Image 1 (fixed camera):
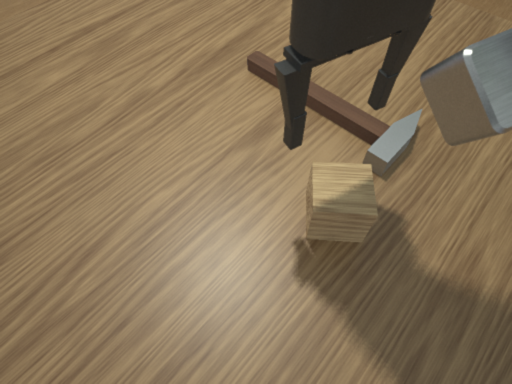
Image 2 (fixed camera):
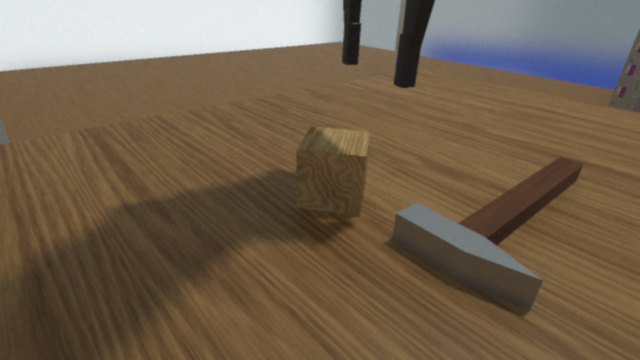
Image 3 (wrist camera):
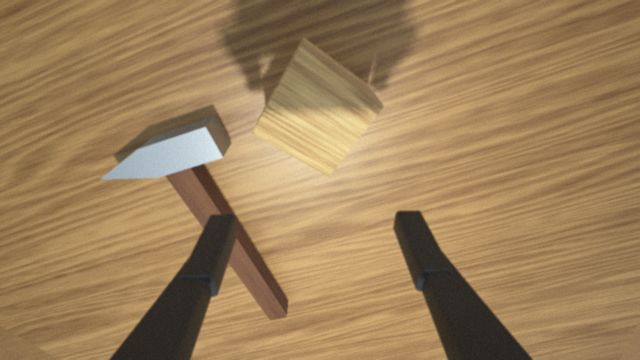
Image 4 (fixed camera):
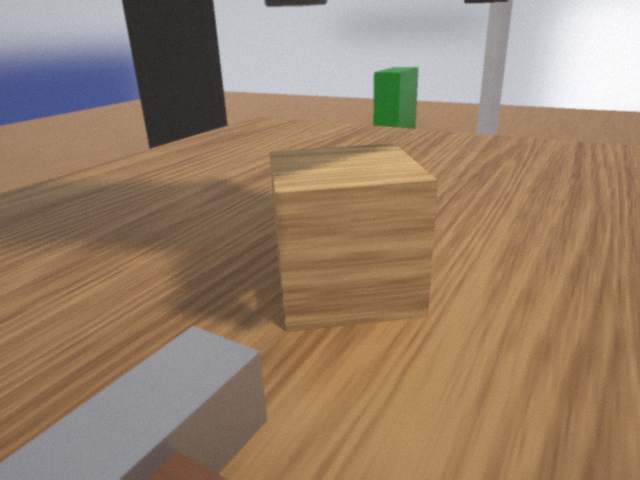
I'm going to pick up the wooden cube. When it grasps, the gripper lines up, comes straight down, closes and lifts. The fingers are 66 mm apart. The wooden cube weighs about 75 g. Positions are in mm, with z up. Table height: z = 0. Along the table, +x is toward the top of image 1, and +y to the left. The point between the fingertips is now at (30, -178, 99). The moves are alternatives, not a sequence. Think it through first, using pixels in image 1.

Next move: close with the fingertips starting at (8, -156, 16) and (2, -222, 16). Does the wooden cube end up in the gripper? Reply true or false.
Open fingertips: (297, 205) and (371, 211)
Their height above the table: 16 mm
Way in: clear.
The fingers overlap it by 34 mm from their tips.
Width at the pads: 49 mm
Once gripped, the pads press on it head-on.
Weight: about 75 g
Center of mass: (337, 202), 1 mm horizontally from the middle of where it's gripped
The pads can hold that.
Answer: true

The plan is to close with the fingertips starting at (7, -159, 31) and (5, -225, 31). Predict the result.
Open fingertips: (302, 197) and (379, 199)
Their height above the table: 31 mm
Way in: clear.
The fingers overlap it by 19 mm from their tips.
Width at the pads: 50 mm
Once gripped, the pads press on it head-on.
Weight: about 75 g
Center of mass: (337, 202), 0 mm horizontally from the middle of where it's gripped
The pads can hold that.
Answer: It's held firmly, and lifts cleanly.

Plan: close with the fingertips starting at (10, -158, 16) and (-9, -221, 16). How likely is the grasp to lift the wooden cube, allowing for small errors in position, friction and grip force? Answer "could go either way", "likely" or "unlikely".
Open fingertips: (299, 204) and (372, 222)
Their height above the table: 16 mm
Way in: clear.
The fingers overlap it by 34 mm from their tips.
Width at the pads: 52 mm
Once gripped, the pads press on it about 10° from head-on.
Weight: about 75 g
Center of mass: (337, 202), 6 mm horizontally from the middle of where it's gripped
The pads can hold that.
Answer: likely
